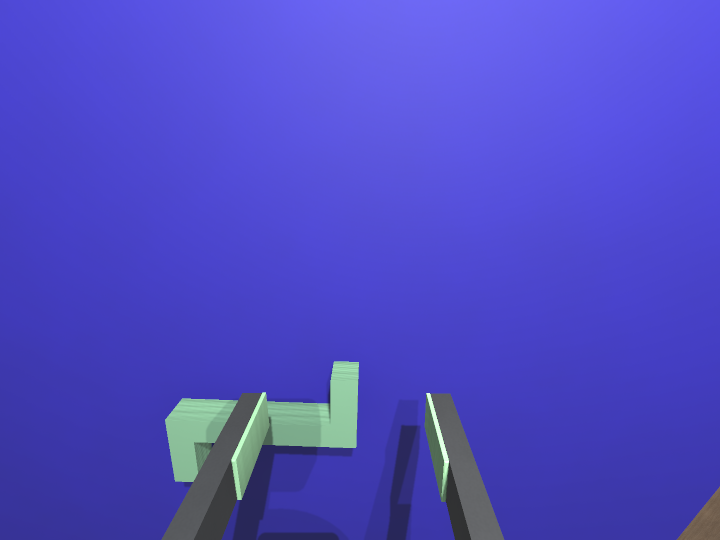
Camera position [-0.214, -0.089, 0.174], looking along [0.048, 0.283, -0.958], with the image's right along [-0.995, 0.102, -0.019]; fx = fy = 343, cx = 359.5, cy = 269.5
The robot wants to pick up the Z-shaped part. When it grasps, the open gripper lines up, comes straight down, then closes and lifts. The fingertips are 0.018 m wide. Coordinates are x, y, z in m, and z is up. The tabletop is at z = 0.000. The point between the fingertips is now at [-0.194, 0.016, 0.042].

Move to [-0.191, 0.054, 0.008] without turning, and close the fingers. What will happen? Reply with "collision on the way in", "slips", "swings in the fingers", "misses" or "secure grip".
collision on the way in

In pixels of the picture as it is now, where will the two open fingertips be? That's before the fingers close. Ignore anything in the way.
[289, 424] and [412, 425]
